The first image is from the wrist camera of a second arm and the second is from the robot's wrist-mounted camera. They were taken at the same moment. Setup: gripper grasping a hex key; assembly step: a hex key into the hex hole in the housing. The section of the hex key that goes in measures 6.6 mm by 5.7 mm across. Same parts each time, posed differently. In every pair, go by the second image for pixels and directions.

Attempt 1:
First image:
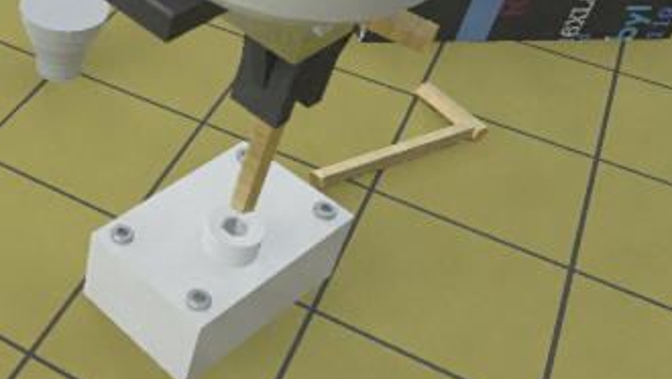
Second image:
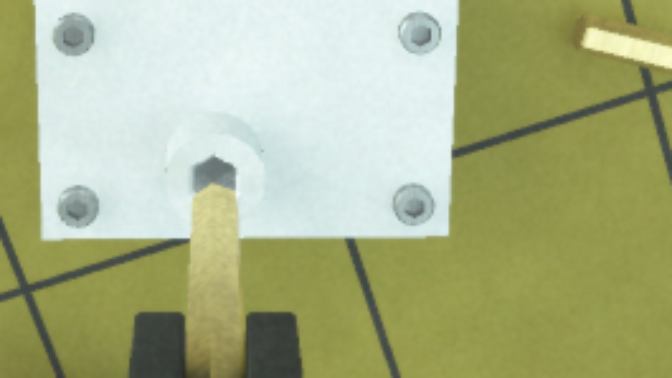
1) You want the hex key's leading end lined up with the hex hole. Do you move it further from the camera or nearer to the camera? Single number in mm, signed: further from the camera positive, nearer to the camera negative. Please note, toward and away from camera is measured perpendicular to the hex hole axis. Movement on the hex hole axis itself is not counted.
0.1
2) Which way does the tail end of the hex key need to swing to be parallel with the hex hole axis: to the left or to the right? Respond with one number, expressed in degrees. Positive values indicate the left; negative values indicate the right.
-1
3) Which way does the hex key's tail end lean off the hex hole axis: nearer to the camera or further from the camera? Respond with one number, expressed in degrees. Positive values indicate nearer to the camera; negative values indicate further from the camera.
-3
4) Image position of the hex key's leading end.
(215, 203)
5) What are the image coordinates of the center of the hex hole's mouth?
(214, 181)
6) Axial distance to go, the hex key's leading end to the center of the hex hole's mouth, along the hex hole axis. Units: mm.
7.2 mm

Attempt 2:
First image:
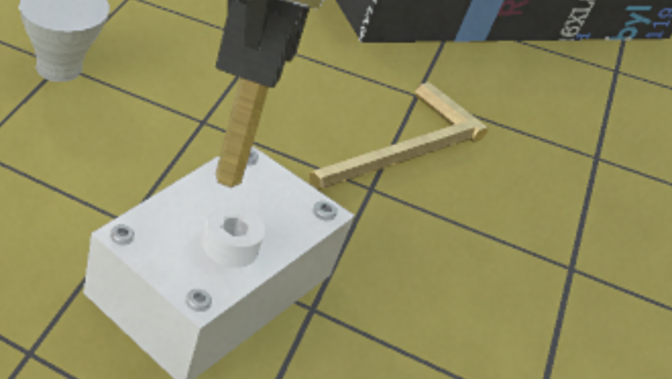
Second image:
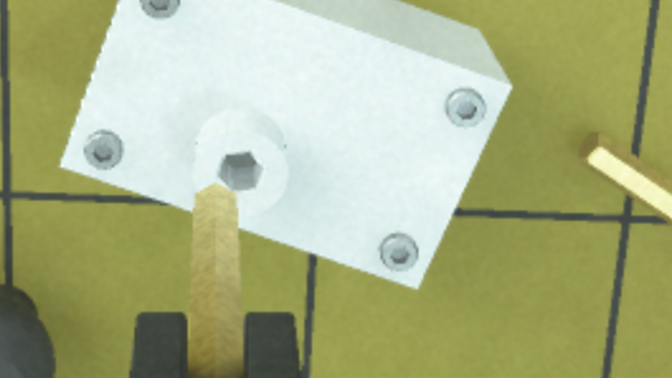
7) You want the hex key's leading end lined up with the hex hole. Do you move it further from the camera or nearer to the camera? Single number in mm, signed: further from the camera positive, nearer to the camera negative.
4.1
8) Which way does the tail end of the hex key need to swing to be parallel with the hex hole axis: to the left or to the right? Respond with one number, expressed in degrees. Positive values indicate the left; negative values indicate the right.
1
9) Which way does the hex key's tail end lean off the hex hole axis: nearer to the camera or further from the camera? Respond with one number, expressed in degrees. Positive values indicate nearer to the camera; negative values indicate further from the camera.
0
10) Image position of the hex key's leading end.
(215, 203)
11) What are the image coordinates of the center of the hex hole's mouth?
(240, 174)
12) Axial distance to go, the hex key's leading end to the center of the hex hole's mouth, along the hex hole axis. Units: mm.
16.4 mm

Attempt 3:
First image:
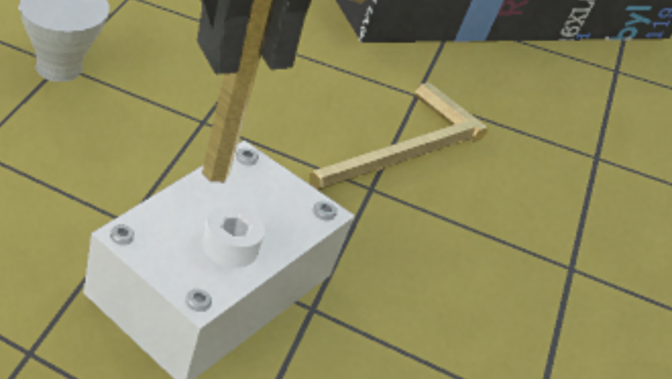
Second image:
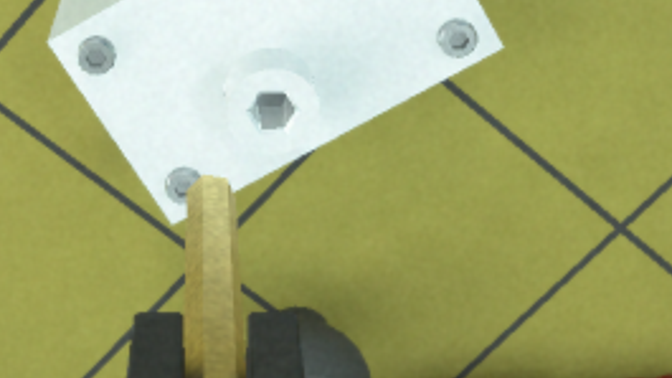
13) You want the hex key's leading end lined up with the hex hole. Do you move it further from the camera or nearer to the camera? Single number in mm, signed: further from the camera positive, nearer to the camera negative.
-0.7
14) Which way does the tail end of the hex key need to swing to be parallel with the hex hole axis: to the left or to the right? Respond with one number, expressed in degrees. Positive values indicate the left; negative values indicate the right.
-1
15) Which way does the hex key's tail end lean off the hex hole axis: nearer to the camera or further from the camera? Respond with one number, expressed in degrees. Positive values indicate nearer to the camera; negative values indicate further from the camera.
0
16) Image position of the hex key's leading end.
(211, 193)
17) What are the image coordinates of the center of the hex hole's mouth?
(273, 112)
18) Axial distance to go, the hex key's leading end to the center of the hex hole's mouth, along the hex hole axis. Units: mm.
20.2 mm

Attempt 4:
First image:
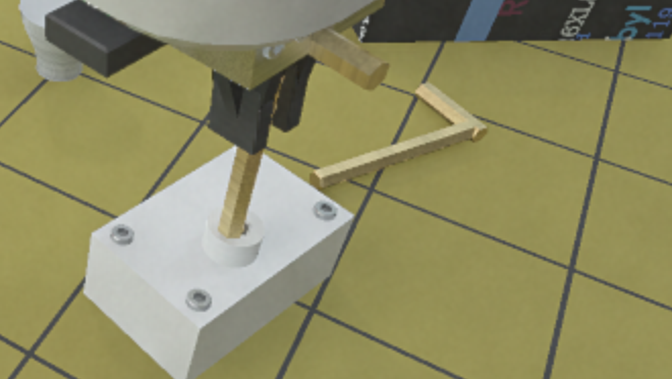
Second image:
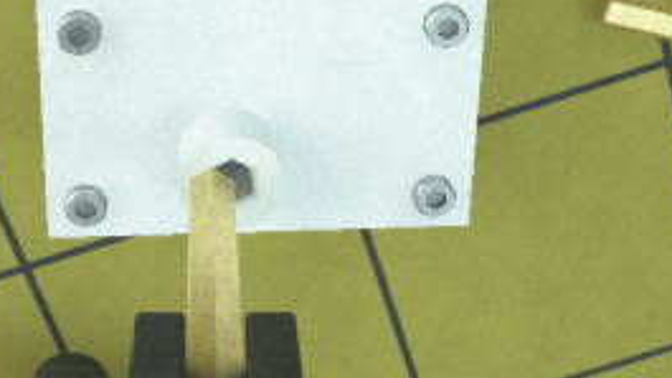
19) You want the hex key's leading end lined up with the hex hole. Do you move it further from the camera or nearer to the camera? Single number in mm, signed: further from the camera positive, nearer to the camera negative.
-0.1
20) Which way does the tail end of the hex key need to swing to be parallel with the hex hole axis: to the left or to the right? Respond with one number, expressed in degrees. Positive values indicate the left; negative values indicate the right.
-2
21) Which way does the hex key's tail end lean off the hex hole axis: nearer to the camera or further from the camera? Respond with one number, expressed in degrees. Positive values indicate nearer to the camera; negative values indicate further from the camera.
0
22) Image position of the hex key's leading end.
(211, 188)
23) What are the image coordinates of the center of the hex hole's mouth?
(232, 184)
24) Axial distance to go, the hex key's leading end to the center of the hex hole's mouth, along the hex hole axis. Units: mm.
0.3 mm

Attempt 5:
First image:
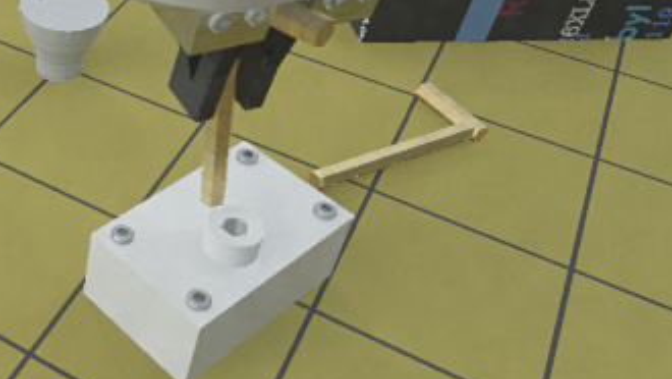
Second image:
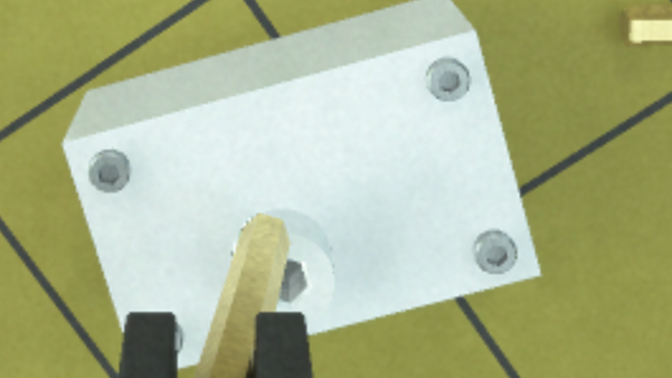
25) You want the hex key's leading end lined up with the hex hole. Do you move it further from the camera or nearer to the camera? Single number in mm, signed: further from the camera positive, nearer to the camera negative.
8.0
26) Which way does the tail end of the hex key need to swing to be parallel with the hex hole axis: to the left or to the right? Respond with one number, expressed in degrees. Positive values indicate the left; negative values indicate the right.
-7
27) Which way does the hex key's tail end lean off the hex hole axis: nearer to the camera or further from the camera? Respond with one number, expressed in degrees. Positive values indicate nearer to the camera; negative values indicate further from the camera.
2
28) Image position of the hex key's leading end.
(266, 234)
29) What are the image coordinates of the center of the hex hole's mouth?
(283, 281)
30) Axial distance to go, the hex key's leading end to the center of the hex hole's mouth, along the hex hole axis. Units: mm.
2.6 mm

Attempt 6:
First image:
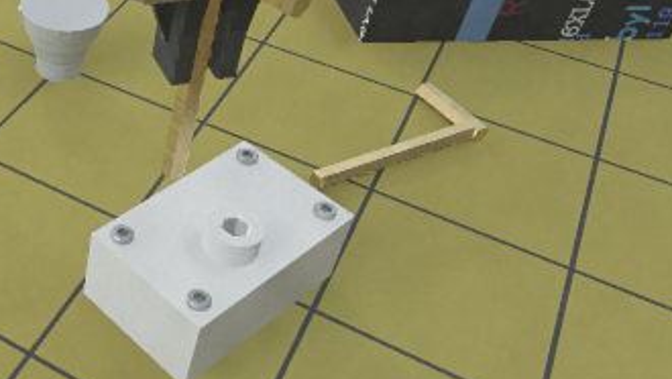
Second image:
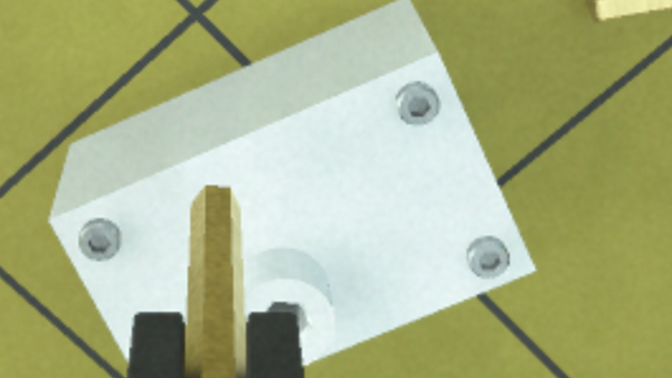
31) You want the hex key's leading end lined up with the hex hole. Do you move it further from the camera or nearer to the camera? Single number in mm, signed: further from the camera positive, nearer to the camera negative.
19.9
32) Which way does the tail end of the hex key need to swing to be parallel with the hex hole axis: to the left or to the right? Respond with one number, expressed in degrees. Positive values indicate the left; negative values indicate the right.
0
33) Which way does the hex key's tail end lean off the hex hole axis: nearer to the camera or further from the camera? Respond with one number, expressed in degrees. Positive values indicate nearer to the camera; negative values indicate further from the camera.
0
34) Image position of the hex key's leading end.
(215, 203)
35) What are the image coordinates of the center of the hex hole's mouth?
(284, 323)
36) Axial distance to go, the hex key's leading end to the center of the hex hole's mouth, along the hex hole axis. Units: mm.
2.0 mm
